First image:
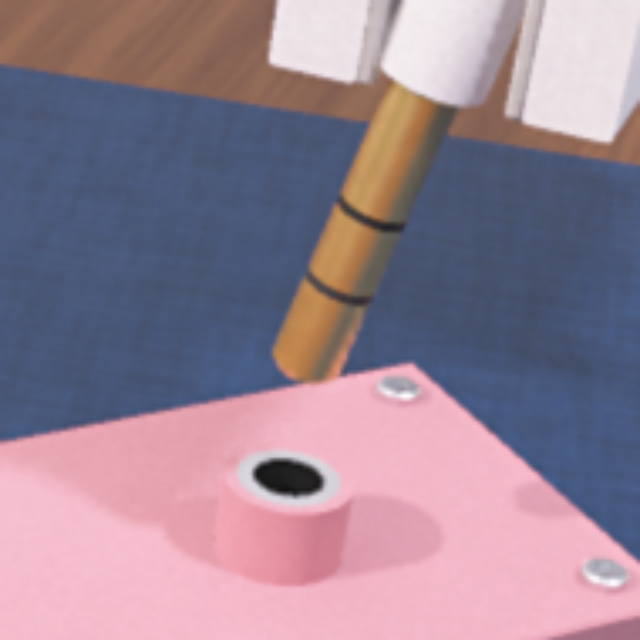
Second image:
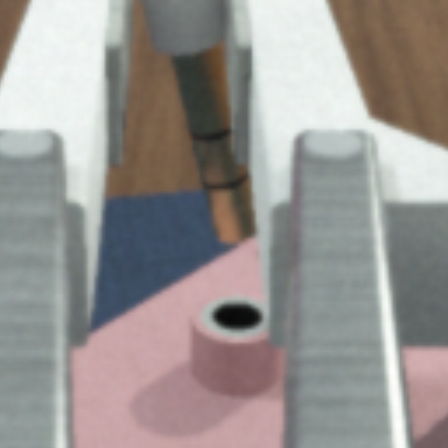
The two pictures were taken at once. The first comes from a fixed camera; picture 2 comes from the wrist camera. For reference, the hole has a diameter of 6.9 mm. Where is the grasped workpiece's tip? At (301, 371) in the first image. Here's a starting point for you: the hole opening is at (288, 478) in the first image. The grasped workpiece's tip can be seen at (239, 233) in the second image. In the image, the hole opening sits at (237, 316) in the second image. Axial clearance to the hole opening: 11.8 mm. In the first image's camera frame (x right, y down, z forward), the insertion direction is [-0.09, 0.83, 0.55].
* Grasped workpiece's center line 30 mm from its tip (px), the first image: (431, 77)
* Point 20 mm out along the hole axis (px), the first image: (318, 287)
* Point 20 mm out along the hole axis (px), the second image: (238, 180)
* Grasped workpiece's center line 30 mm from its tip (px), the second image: (190, 34)
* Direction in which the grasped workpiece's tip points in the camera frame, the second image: [0.22, 0.91, 0.36]
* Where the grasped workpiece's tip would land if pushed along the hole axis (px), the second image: (238, 312)
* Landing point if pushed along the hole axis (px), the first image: (283, 482)
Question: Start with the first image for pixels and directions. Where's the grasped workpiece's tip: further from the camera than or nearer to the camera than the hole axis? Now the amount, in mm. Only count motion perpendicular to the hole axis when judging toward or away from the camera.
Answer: Nearer, 0.8 mm
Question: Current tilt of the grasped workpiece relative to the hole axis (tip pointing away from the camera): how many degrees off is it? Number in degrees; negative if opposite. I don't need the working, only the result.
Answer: -4
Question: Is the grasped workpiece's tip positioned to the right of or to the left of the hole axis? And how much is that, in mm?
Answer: Left, 0.4 mm
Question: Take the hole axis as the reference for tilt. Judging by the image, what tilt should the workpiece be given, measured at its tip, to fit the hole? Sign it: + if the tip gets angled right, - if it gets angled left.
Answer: 13°
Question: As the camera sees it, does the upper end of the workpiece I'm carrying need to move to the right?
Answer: No
